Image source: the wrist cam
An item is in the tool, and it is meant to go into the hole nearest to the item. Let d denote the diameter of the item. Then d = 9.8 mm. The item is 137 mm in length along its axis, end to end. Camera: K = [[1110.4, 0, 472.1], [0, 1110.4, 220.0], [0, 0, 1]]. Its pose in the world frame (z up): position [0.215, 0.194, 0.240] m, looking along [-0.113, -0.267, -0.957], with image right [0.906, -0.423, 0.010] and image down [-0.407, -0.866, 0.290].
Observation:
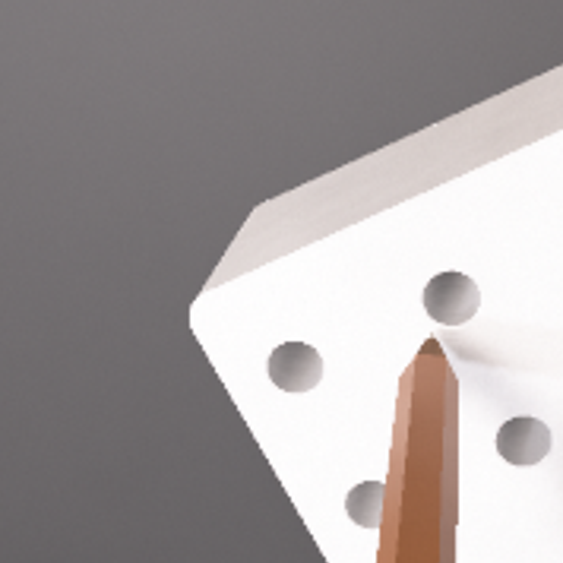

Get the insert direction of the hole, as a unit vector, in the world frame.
[0.00, 0.00, -1.00]
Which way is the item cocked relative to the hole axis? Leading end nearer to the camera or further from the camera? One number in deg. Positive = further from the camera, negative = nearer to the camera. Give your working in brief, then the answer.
Leading end at (431, 335)
50 mm back along its center line: (421, 487)
If it were straight, that would be at (422, 480)
The difference has a component of 6.7 px further from the camera
At about 6.66 px/mm, that's 6.7 / 6.66 = 1.0 mm
Its back end leans asin(1.0 / 50) = 1° that way, so its leading end points nearer to the camera
Answer: -1
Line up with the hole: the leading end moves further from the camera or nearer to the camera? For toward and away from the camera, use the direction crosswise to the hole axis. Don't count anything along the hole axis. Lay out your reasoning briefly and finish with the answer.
Leading end at (431, 335), hole at (451, 299)
Gap along the axis ≈ 1.2 mm
Pushed straight in, it lands at (431, 332)
Its miss has a component of 33.7 px further from the camera
Scale that way ≈ 5.28 px/mm
Offset = 33.7 / 5.28 = 6.4 mm
Answer: nearer
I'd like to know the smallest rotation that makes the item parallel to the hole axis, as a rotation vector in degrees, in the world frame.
[-1, 1, 0]
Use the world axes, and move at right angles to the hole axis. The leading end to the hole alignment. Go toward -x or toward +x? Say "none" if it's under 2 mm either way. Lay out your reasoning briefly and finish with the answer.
Move to the right ≈ 3.2 mm, along [0.88, -0.47, 0.00]
Move further from the camera ≈ -6.4 mm, along [-0.47, -0.88, 0.00]
x: 3.2 × 0.88 + -6.4 × -0.47 = 5.8 mm
Answer: +x
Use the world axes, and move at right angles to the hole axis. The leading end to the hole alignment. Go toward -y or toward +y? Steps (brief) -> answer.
Move to the right ≈ 3.2 mm, along [0.88, -0.47, 0.00]
Move further from the camera ≈ -6.4 mm, along [-0.47, -0.88, 0.00]
y: 3.2 × -0.47 + -6.4 × -0.88 = 4.1 mm
Answer: +y
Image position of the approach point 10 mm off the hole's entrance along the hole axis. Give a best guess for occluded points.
(451, 320)
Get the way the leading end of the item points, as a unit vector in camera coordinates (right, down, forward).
[-0.01, -0.31, 0.95]
